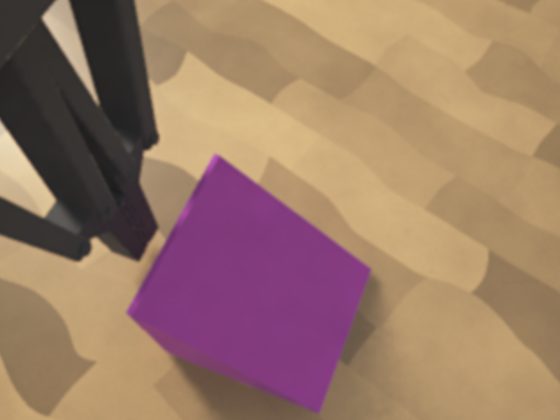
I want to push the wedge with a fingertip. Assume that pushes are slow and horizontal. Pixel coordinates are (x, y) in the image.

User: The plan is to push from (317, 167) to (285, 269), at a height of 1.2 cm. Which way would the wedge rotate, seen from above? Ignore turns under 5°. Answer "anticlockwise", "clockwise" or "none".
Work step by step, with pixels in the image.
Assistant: In the image, it goes mostly down.
The center of mass is at (246, 287). Projected to the push's height, it's at (248, 291).
The push's line passes right of the center of mass.
Pushing down, right of the center of mass, turns it clockwise.
Answer: clockwise
